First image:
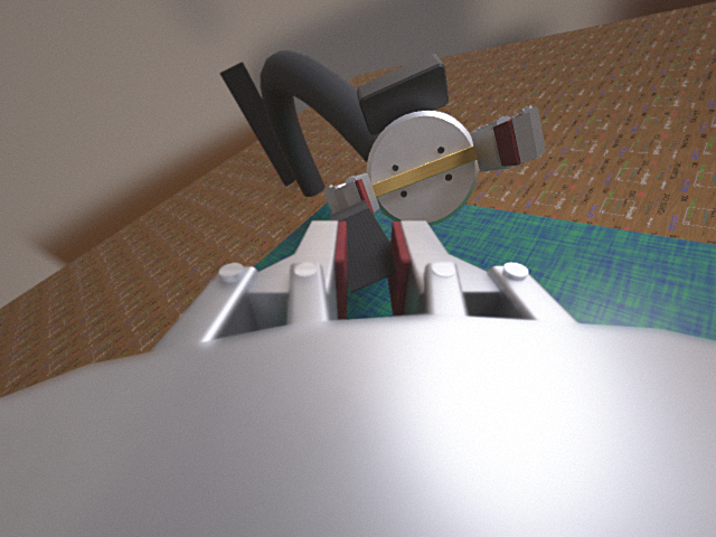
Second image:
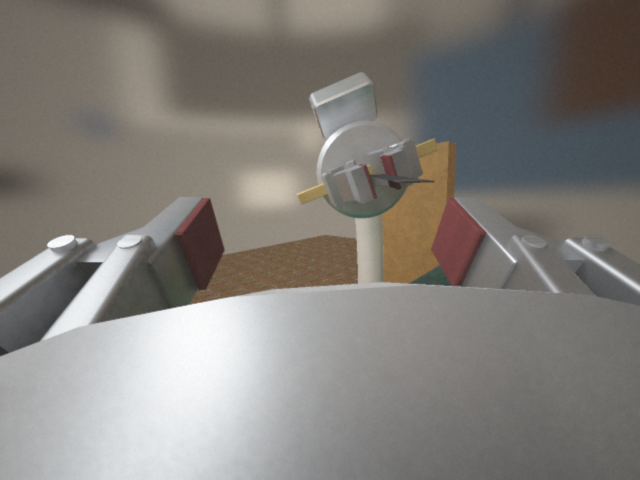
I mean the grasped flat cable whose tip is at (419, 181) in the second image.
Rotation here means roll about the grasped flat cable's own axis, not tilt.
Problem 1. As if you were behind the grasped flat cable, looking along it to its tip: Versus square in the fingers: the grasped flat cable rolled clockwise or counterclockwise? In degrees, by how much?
21° counterclockwise
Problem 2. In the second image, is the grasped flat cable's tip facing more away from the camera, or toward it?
Toward
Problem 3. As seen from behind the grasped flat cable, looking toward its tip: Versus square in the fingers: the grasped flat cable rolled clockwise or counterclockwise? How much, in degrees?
21° counterclockwise
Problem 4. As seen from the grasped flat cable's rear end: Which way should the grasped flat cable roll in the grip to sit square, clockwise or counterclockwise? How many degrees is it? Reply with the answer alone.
21° clockwise
